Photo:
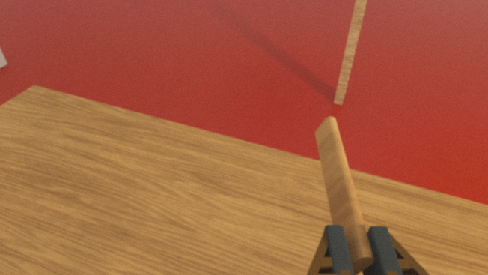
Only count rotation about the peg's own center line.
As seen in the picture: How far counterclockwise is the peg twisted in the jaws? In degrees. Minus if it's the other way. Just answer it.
-24
